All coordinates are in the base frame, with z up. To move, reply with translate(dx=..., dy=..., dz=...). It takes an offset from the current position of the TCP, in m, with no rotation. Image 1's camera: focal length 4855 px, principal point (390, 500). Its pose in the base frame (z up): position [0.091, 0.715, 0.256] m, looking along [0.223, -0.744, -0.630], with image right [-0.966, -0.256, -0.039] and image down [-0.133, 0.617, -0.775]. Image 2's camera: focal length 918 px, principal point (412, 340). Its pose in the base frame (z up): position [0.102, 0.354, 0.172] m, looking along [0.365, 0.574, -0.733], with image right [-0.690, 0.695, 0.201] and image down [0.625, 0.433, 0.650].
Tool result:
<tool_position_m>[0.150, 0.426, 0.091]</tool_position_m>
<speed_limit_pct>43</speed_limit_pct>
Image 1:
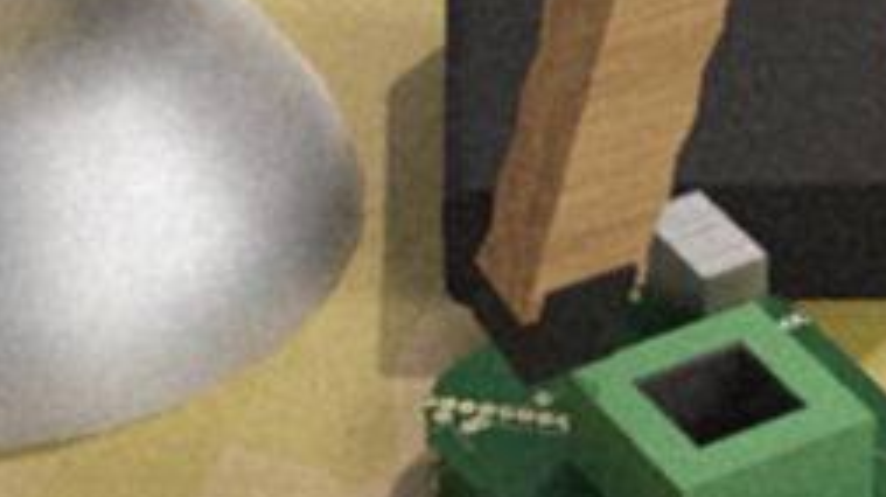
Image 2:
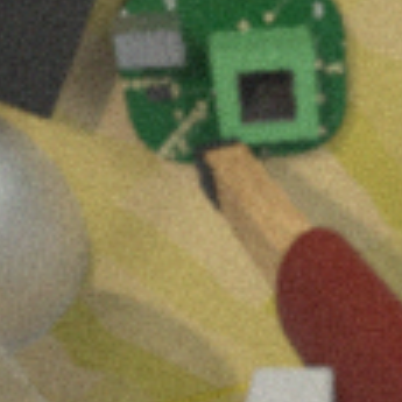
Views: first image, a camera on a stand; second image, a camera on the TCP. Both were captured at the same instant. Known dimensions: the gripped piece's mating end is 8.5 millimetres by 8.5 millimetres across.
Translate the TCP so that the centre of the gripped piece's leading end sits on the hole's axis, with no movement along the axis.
translate(dx=-0.015, dy=0.000, dz=0.000)
